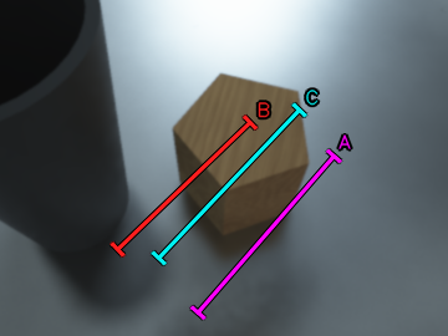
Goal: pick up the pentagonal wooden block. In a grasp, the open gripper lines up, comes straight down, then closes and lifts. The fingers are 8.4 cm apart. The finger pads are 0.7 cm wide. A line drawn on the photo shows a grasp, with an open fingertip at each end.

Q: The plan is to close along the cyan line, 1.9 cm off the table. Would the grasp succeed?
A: Yes.
